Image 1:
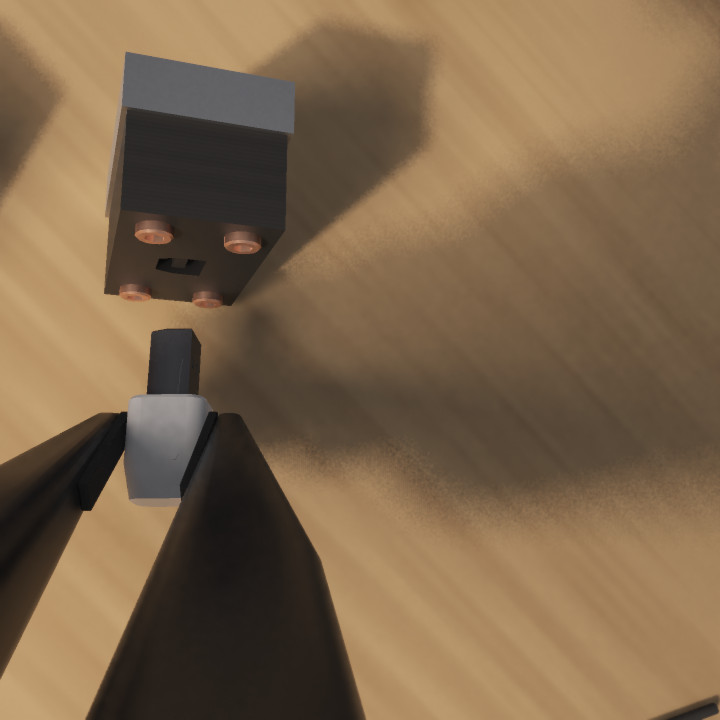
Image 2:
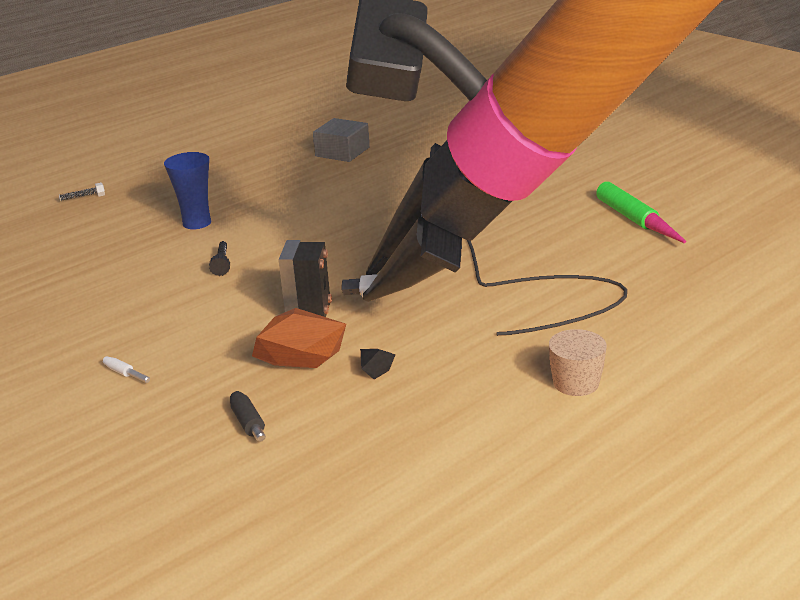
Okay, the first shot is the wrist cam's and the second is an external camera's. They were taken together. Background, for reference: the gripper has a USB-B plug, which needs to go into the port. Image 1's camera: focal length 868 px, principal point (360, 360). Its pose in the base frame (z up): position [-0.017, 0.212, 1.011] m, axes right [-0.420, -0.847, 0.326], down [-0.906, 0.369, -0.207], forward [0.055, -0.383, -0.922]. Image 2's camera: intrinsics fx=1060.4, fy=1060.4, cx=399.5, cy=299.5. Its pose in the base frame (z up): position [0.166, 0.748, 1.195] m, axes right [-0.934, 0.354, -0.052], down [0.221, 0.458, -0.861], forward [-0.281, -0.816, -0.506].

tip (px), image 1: (176, 336)
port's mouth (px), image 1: (180, 266)
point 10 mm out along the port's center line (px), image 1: (177, 322)
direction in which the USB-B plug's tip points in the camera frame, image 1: [0.00, -0.95, 0.32]
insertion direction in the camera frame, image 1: [0.00, -0.98, 0.22]
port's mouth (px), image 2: (324, 282)
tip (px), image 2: (343, 288)
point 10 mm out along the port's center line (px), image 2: (340, 283)
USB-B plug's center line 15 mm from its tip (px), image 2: (365, 286)
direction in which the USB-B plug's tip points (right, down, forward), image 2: [-0.98, 0.07, 0.19]
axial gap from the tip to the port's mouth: 11.5 mm
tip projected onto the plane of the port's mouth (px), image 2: (325, 288)
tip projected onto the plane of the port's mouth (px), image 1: (179, 273)
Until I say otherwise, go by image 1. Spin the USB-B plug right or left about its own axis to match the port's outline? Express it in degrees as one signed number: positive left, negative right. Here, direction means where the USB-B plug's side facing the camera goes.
-20
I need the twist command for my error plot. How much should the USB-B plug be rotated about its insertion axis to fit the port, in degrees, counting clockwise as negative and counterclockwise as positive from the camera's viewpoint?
-20°
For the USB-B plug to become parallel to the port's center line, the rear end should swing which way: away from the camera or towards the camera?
away
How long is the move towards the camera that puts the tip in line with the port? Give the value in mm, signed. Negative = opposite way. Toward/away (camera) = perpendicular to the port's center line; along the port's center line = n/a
4.0
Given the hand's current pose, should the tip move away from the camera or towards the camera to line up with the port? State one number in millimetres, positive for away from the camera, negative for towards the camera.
-4.0
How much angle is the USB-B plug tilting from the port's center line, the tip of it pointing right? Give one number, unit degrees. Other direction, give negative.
1
